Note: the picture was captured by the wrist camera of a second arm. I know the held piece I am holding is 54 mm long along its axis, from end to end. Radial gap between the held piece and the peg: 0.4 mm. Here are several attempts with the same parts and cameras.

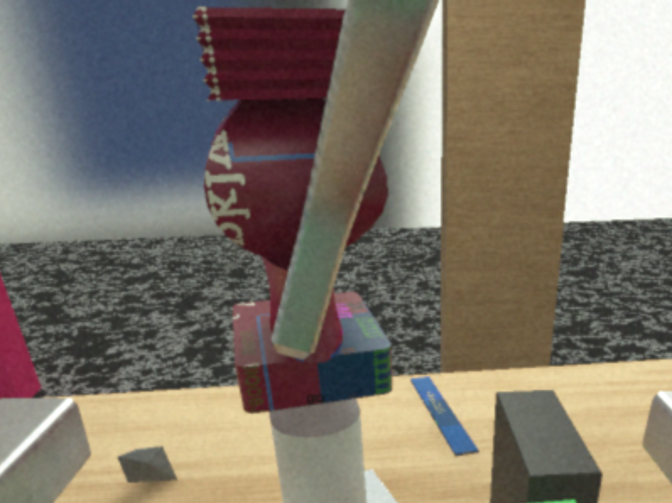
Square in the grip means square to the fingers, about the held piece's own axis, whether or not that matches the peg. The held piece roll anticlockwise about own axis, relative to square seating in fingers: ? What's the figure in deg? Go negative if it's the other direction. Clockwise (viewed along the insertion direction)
9
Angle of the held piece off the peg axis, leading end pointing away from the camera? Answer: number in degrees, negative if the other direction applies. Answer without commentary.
0
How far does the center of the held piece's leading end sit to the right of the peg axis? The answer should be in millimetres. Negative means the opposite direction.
0
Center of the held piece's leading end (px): x=310, y=366

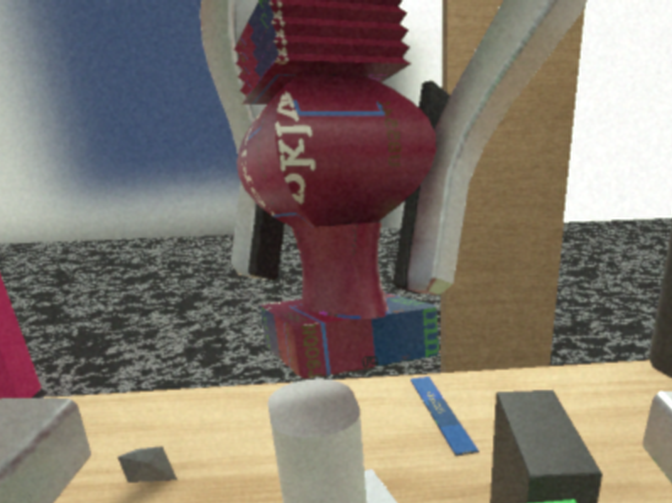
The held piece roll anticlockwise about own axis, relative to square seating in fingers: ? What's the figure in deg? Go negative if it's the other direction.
-30
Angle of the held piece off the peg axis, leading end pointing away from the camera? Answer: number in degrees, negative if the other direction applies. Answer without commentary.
-11
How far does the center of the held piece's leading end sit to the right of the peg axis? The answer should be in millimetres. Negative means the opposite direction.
7
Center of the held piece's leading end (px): x=346, y=350

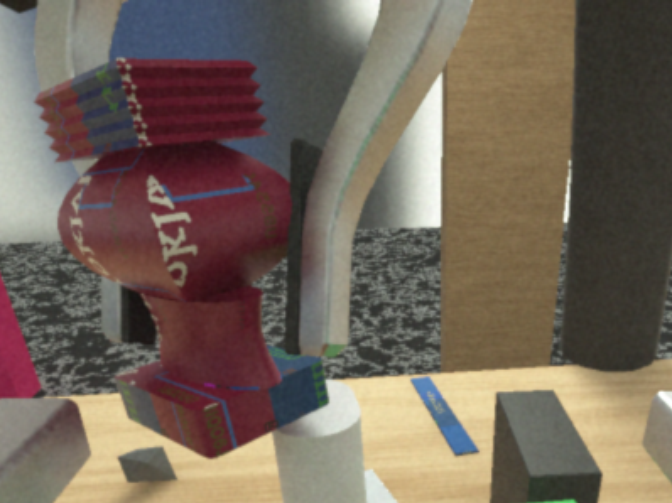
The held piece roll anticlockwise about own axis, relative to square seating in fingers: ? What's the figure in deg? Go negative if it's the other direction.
-15
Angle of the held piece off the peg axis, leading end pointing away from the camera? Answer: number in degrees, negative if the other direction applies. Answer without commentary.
-6
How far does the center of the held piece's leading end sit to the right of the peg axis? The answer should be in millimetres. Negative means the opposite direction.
-16
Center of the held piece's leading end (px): x=227, y=410

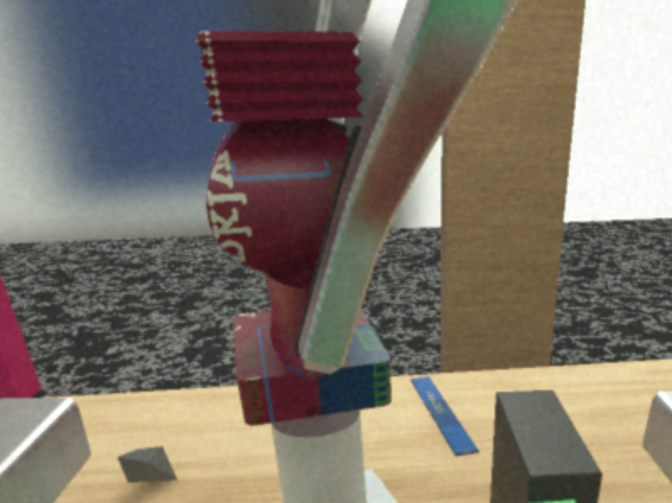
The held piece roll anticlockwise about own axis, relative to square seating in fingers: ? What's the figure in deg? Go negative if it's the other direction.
0
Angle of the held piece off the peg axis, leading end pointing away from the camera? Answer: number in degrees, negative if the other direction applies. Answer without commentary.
0
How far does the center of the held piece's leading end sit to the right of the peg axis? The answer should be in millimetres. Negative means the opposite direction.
0
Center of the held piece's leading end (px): x=310, y=377

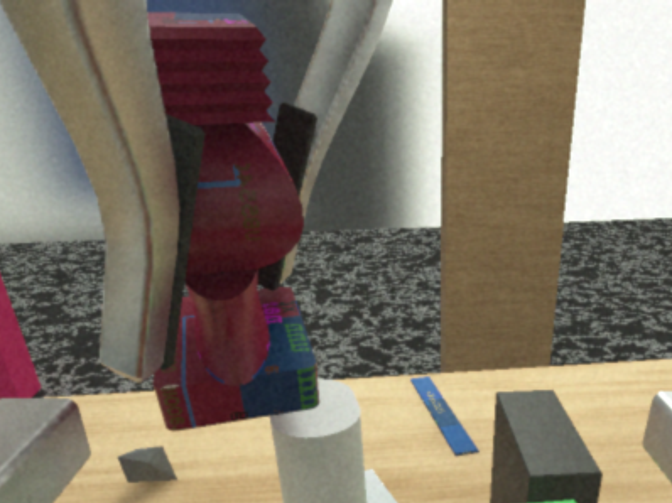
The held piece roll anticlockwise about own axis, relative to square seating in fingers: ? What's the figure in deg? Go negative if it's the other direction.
30
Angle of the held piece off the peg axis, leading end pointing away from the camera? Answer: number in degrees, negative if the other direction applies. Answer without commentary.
8
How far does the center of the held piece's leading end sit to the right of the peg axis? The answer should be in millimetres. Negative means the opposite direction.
-12
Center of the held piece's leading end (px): x=239, y=370

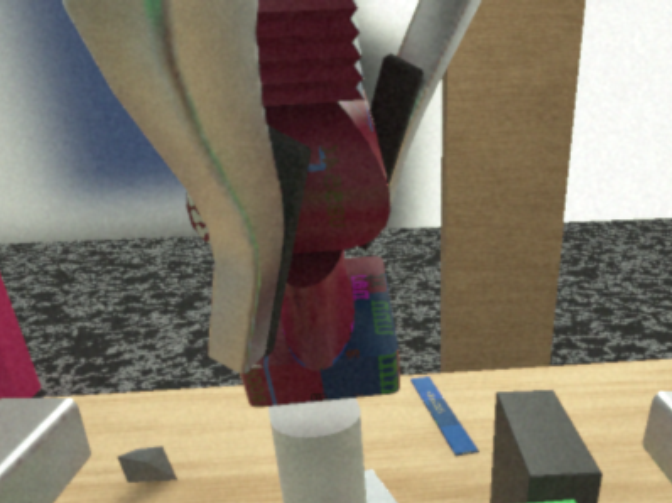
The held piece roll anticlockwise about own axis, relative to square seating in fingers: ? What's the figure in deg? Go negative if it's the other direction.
29
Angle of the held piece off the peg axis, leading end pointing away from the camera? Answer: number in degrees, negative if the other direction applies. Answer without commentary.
14
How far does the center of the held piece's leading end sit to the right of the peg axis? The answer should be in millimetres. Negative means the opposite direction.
3
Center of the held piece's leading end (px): x=324, y=344

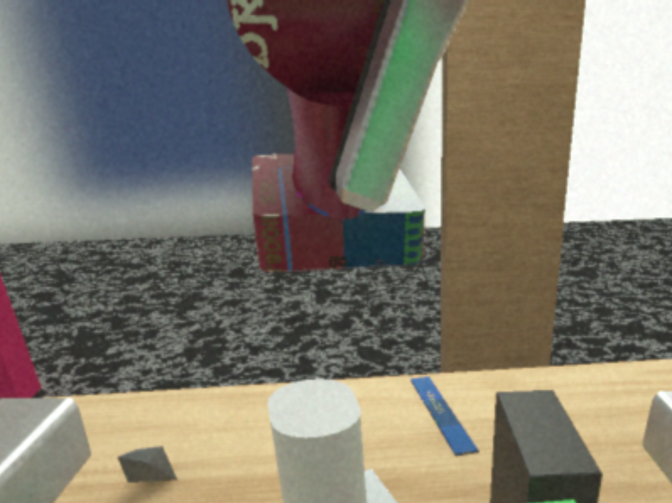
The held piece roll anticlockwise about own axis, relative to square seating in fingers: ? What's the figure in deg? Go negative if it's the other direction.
-4
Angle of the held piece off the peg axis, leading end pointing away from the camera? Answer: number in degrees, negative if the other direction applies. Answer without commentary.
9
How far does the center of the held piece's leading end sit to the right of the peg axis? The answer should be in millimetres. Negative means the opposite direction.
7
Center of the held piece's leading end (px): x=333, y=230

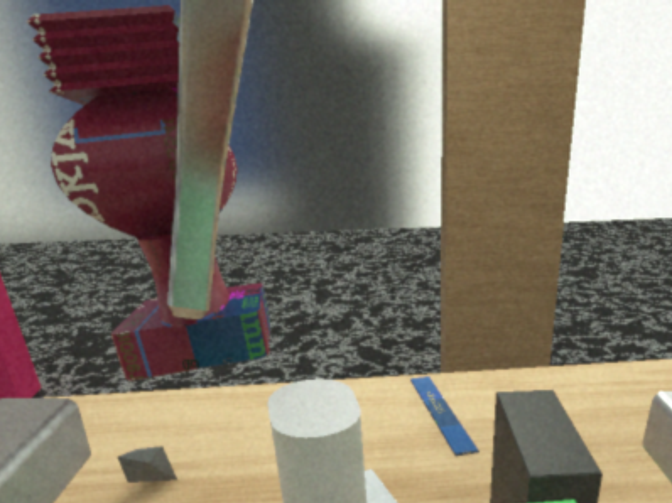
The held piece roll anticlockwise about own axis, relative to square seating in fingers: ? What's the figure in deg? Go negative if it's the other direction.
-6
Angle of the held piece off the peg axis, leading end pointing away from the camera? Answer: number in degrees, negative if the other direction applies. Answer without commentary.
-7
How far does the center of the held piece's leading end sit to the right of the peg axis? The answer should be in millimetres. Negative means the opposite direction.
-18
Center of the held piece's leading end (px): x=207, y=346
